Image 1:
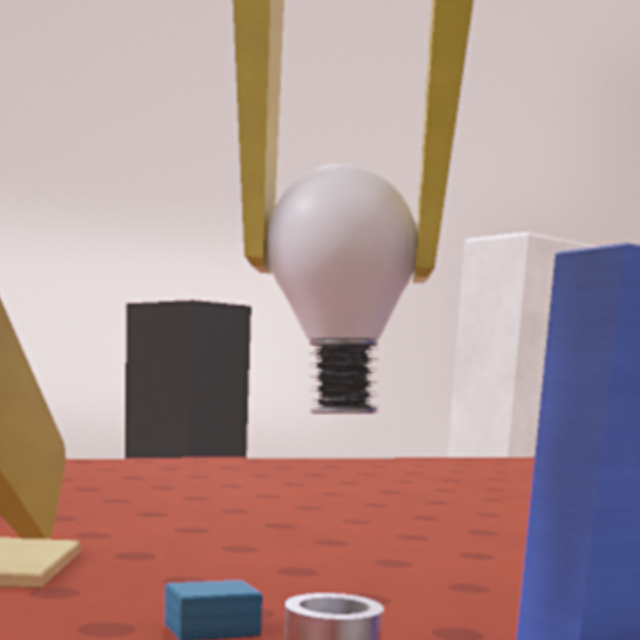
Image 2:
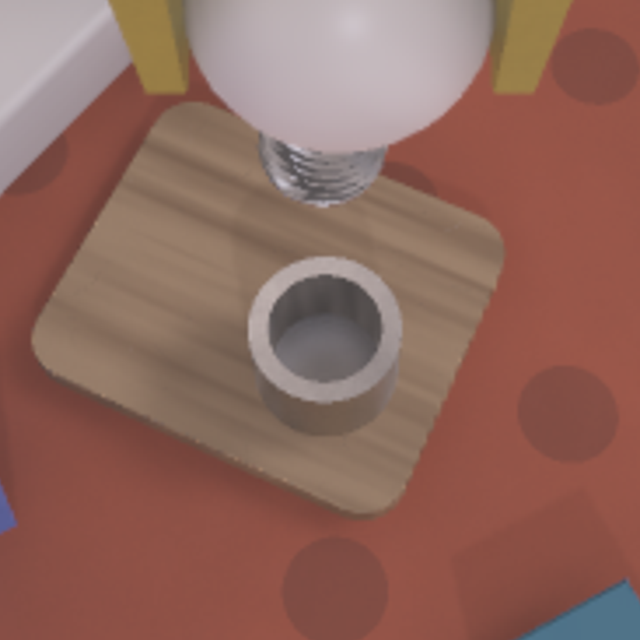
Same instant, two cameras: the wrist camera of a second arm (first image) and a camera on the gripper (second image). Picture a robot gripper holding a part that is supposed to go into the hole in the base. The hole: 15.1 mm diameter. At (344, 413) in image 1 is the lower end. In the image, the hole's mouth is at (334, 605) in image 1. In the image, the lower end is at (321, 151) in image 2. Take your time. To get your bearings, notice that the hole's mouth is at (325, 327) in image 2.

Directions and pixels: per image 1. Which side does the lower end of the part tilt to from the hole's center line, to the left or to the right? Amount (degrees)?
Right, 4°
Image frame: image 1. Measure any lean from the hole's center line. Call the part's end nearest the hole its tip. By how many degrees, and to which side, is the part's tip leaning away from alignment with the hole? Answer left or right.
4 degrees, right
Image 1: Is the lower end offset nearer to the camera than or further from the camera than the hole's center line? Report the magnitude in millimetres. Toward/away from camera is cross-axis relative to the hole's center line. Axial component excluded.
Nearer, 5 mm
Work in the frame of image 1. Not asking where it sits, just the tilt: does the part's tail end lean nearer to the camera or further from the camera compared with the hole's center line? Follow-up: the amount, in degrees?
Further, 1°
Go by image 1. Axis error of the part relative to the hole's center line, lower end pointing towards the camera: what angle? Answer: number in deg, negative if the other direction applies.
1
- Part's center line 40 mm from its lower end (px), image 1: (342, 195)
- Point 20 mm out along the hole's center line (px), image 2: (323, 266)
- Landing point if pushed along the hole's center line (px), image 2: (325, 293)
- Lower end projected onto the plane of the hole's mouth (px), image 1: (333, 611)
